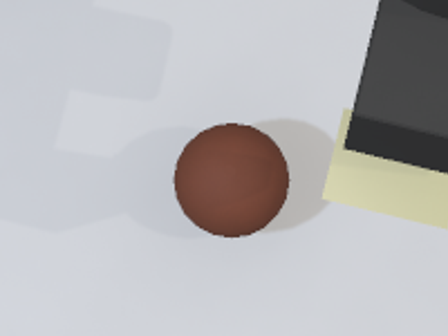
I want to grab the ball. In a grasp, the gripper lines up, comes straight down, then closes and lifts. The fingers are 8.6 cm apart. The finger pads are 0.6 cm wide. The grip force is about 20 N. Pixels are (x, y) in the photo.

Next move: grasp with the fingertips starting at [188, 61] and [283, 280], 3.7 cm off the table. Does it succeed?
No.
